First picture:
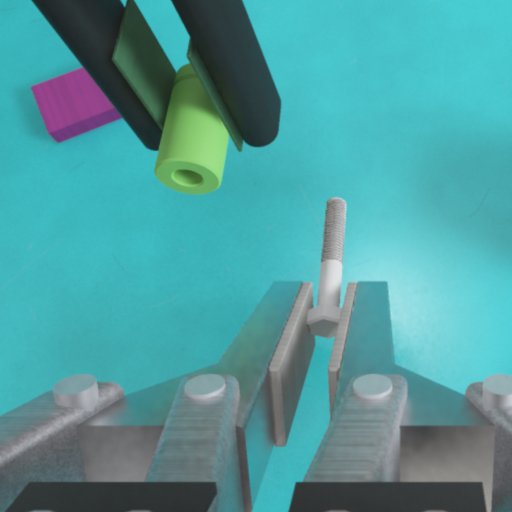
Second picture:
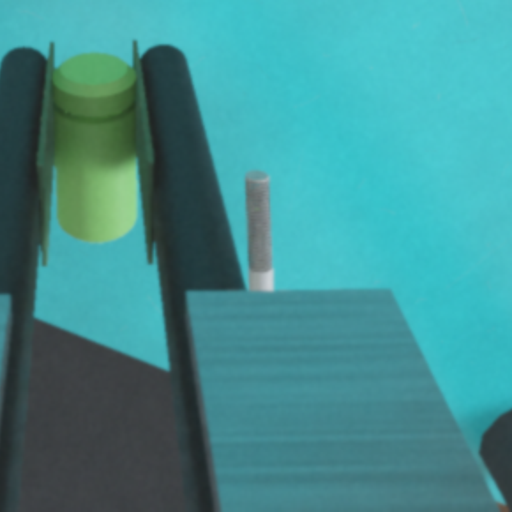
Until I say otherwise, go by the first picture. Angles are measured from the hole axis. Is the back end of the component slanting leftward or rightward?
It slants leftward.
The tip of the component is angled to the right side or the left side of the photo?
It is angled to the right side.
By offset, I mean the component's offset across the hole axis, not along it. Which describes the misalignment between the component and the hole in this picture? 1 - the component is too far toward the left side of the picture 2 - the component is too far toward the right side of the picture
2
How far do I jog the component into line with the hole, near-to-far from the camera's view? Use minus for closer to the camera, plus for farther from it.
-0.9 mm
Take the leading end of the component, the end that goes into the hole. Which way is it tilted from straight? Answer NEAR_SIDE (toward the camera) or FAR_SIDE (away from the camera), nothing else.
FAR_SIDE
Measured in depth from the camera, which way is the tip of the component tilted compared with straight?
Away from the camera
